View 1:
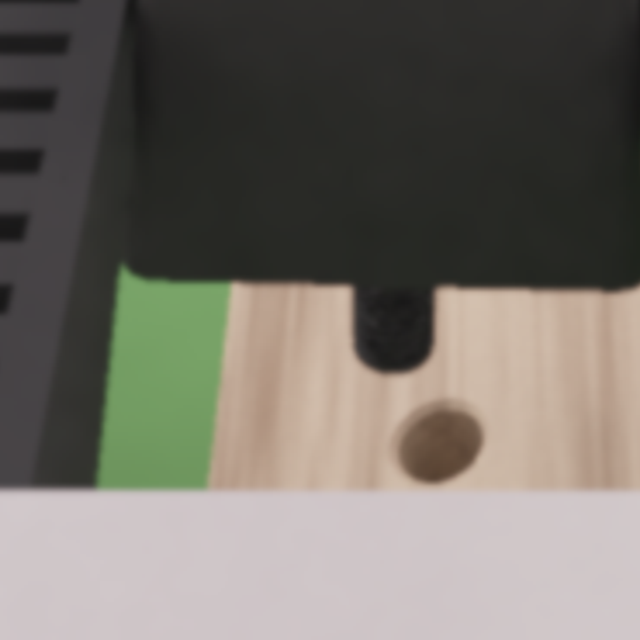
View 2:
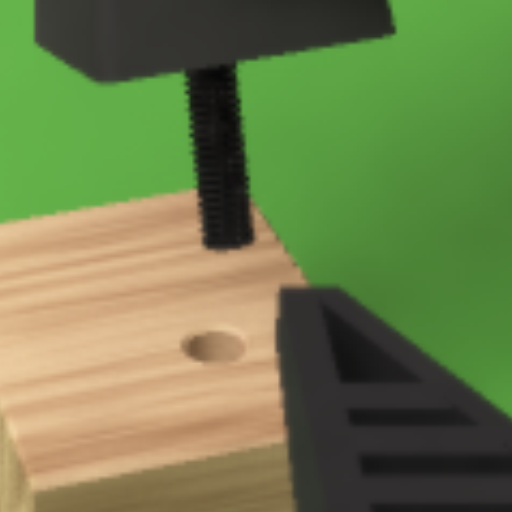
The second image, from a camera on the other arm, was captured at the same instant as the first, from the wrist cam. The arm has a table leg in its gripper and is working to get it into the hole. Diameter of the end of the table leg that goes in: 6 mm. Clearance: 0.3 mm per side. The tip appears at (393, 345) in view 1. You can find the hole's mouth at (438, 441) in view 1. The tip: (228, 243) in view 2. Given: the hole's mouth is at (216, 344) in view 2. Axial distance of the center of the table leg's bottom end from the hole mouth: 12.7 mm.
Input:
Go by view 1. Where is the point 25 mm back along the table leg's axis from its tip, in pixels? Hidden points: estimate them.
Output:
(393, 77)
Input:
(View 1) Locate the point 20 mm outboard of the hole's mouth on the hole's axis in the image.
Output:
(356, 258)
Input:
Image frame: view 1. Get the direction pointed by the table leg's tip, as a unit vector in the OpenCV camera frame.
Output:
[0.00, 0.82, 0.57]
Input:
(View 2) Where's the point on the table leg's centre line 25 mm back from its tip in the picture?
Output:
(204, 17)
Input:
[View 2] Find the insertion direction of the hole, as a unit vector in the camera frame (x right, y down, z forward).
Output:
[0.05, 0.84, 0.53]
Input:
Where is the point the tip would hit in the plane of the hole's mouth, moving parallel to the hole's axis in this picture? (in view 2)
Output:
(229, 339)
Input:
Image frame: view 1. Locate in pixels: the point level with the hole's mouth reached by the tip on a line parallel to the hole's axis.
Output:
(444, 459)
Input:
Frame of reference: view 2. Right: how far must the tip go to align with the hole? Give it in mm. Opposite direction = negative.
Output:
-1.5
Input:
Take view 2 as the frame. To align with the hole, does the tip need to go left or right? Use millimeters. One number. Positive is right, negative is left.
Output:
-1.5
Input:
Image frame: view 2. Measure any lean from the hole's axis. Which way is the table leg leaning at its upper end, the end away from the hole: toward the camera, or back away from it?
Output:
Back away from it
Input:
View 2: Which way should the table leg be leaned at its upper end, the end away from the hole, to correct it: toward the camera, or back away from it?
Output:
Toward the camera
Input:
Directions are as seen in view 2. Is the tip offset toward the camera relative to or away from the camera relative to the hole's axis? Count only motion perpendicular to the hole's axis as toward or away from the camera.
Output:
Away
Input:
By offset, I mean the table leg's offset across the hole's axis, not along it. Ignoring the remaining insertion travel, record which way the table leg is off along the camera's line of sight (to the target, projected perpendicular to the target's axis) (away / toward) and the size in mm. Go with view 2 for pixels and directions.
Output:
Away, 1.0 mm
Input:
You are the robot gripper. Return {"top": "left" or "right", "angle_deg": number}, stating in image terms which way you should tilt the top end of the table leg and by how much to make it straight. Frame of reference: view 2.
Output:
{"top": "right", "angle_deg": 6}
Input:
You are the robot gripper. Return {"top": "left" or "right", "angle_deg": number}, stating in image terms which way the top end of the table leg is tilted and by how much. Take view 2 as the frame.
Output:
{"top": "left", "angle_deg": 6}
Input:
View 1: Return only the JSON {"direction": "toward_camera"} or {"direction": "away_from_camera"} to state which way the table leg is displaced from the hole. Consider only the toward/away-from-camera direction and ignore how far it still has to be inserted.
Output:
{"direction": "toward_camera"}
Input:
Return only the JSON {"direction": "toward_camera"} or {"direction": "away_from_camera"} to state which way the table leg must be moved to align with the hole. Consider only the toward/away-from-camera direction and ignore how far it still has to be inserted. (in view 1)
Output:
{"direction": "away_from_camera"}
